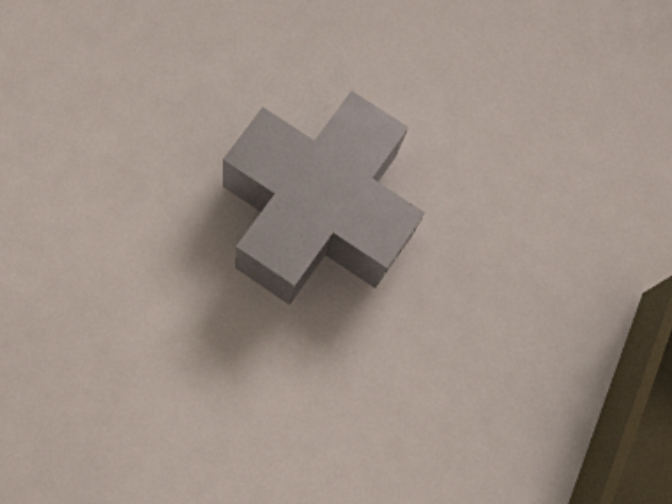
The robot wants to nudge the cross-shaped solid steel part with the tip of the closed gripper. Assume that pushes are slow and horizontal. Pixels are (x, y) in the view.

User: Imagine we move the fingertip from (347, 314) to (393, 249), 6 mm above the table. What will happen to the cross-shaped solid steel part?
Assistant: It slides, and turns counterclockwise by about 30° (seen from above).
